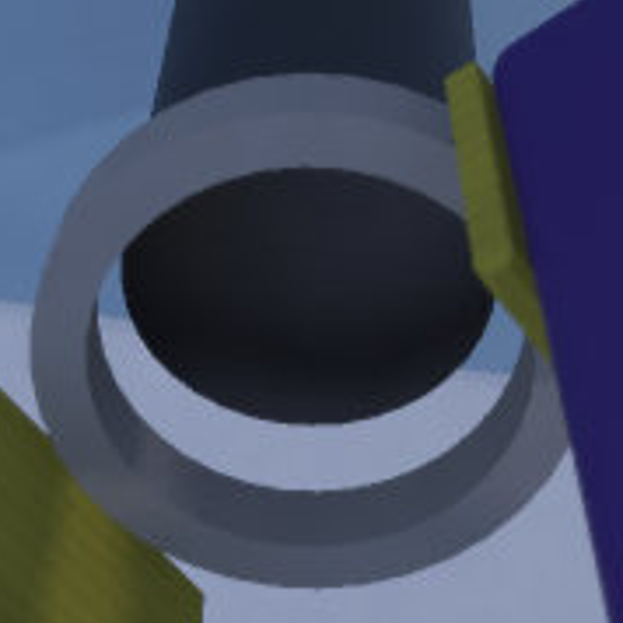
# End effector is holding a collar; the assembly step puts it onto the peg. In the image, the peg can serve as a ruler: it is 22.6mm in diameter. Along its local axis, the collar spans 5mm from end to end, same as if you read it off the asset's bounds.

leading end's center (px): (311, 317)
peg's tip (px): (308, 282)
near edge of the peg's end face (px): (316, 122)
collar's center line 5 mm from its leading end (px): (310, 364)
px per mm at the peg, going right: 16.7
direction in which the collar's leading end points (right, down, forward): [0.01, -0.45, 0.89]
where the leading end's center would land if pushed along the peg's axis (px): (313, 271)
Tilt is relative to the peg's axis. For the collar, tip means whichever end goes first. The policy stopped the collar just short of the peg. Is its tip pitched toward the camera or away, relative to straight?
Its tip is pitched away from the camera.
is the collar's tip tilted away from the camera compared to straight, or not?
yes
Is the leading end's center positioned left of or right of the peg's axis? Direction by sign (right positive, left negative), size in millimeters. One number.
+0.3
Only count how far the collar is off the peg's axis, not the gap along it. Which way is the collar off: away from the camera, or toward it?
toward
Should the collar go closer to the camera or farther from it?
Farther
